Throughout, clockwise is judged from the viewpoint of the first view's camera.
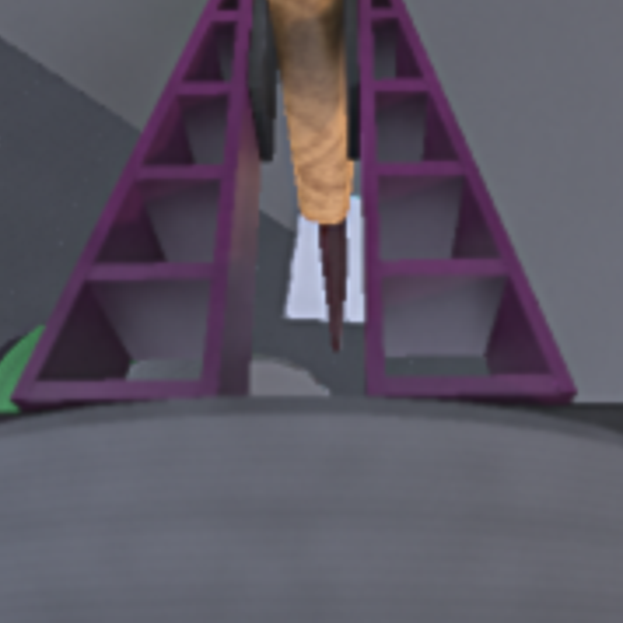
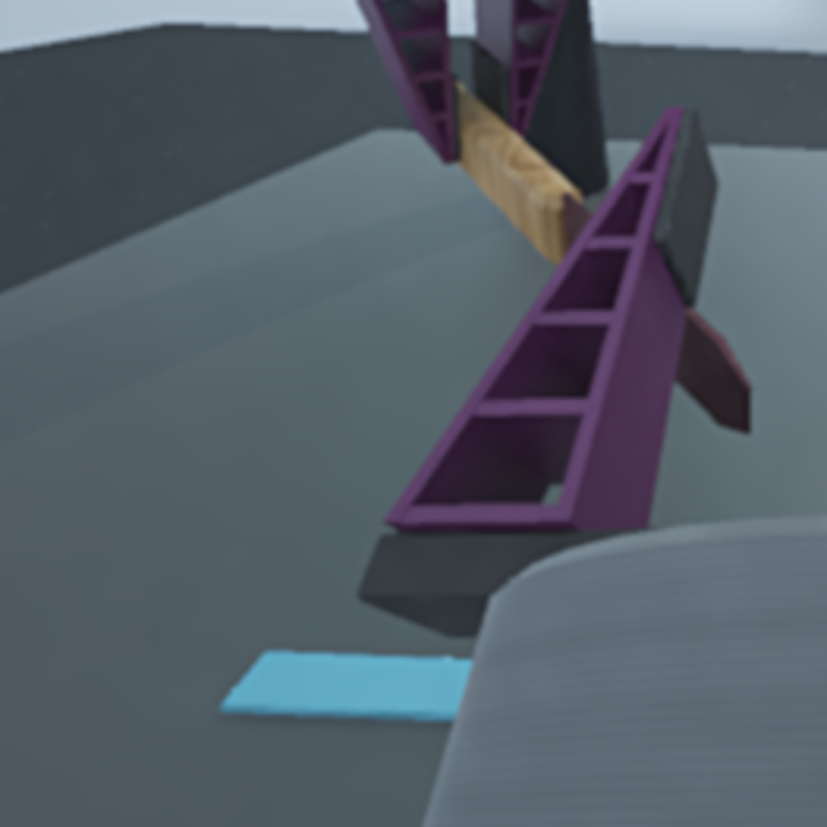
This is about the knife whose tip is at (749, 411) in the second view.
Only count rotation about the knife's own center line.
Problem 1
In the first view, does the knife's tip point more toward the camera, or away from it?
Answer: Away

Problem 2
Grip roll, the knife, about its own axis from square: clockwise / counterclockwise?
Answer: Clockwise

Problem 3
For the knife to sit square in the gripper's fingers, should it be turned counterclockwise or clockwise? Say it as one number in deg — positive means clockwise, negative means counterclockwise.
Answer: -6

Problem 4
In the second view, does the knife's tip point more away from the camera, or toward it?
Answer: Toward
